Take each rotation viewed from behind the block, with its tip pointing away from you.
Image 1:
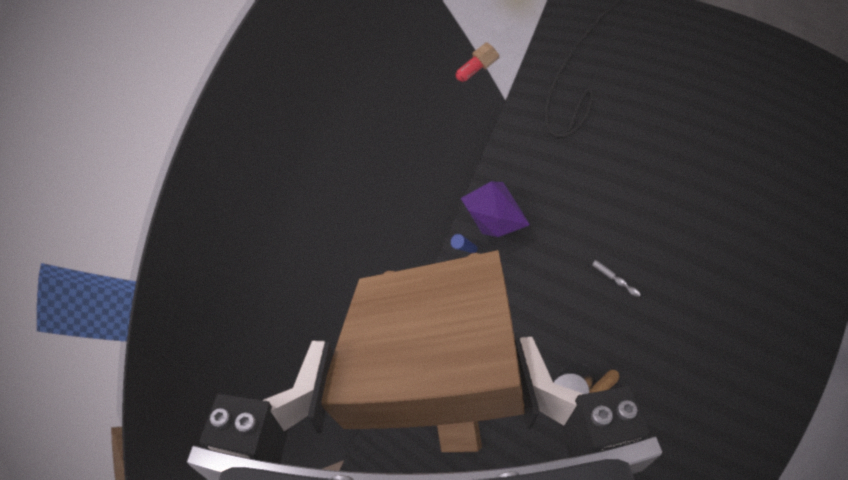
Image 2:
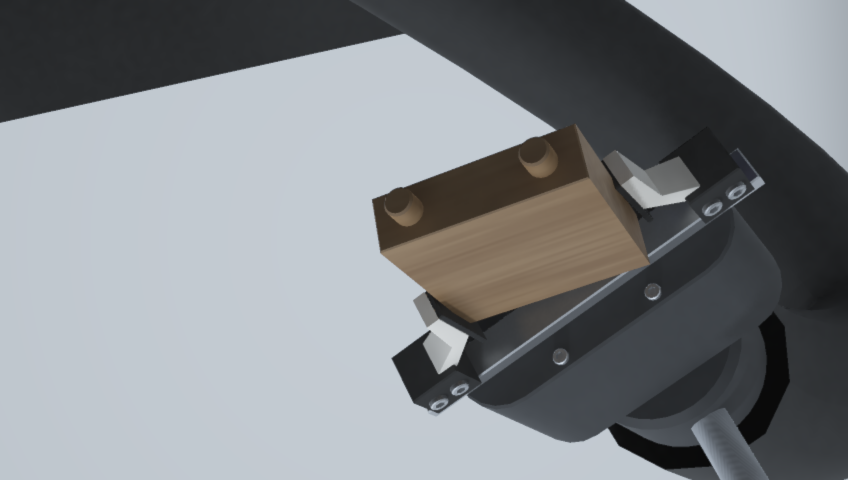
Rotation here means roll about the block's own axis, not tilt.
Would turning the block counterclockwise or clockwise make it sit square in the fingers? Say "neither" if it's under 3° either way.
Clockwise
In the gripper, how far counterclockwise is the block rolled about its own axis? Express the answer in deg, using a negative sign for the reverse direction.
+17
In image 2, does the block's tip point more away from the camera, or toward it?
Toward
